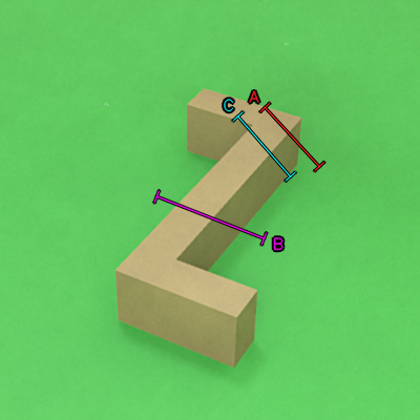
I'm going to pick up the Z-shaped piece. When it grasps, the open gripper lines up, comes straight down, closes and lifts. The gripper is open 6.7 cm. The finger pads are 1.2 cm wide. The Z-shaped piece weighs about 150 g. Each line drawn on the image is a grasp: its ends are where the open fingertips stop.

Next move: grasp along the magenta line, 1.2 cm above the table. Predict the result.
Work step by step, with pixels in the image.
Open fingertips: (156, 196) and (264, 238)
Way in: clear.
The fingers overlap it by 2.1 cm from their tips.
Width at the pads: 2.0 cm
Once gripped, the pads press on it head-on.
Weight: about 150 g
Center of mass: (217, 210), 0.2 cm horizontally from the middle of where it's gripped
The pads can hold that.
Answer: It's held firmly, and lifts cleanly.
